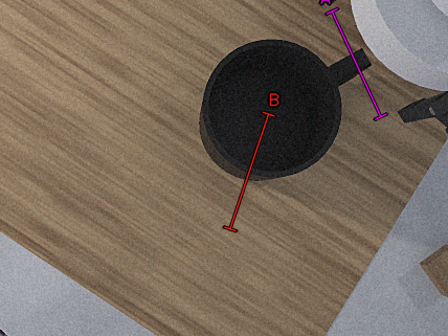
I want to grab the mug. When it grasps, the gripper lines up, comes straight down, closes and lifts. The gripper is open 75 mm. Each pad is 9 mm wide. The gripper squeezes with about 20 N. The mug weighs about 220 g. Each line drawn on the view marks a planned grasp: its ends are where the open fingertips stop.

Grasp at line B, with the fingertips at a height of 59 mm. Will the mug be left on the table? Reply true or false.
false
